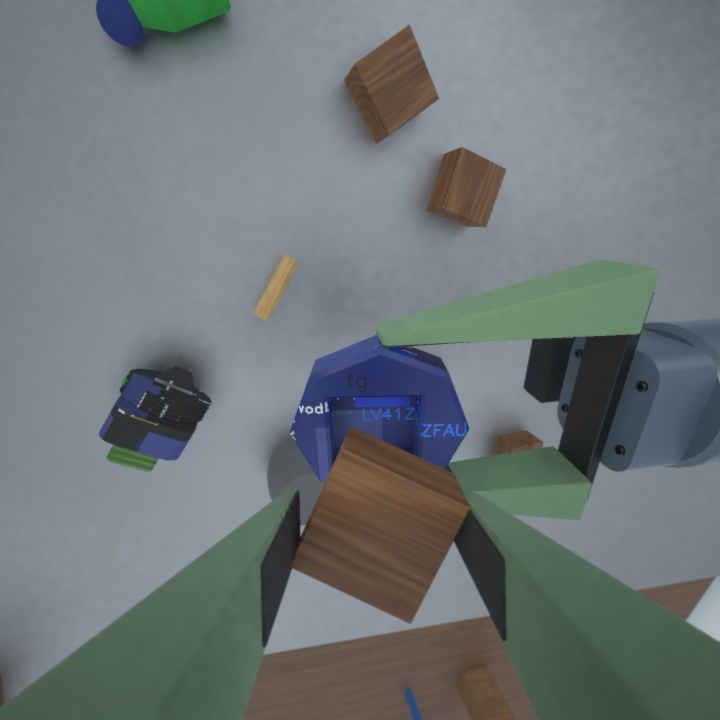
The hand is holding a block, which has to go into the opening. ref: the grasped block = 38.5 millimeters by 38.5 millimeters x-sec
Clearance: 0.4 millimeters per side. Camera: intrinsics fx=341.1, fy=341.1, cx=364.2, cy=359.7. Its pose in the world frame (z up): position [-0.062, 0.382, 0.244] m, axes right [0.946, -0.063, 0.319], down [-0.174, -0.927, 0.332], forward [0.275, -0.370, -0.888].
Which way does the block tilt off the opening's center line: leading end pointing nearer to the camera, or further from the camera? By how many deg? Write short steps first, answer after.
Leading end at [378, 498]
20 mm back along its center line: [377, 532]
If it were straight, that would be at [382, 550]
The difference has a component of 15.4 px nearer to the camera
At about 2.43 px/mm, that's 15.4 / 2.43 = 6.3 mm
Its back end leans asin(6.3 / 20) = 18° that way, so its leading end points further from the camera
Final answer: Further, 18°
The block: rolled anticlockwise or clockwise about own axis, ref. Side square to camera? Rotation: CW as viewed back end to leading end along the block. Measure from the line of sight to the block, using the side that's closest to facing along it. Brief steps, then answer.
Across its leading end, its midline runs from [329, 475] to [428, 521]
Square to the camera, that would run from [325, 494] to [433, 501]
So it's rolled about 22° clockwise
Final answer: Clockwise
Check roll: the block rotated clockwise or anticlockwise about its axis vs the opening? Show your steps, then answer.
Across its leading end, its midline runs from [329, 475] to [428, 521]
Matched to the opening, that would run from [325, 496] to [433, 499]
So it's rolled about 25° clockwise
Final answer: Clockwise
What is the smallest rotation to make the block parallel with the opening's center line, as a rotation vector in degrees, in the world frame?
[18, 3, 6]
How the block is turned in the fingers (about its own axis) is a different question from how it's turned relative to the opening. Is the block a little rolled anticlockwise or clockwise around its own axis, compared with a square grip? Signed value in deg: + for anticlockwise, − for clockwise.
-25
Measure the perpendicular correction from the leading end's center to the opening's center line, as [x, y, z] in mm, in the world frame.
[0.0, 0.2, 0.0]
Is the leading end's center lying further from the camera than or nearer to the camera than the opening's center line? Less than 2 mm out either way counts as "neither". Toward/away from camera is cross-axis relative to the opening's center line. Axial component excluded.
neither
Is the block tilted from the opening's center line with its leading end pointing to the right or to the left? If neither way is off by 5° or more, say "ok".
ok
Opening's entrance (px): [374, 438]
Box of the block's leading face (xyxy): [308, 427, 452, 566]
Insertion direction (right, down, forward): [-0.01, -0.40, 0.92]
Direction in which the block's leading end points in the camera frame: [0.06, -0.09, 0.99]
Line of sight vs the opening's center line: 36°
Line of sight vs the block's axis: 27°
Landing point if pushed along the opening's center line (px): [374, 438]
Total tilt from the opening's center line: 19°
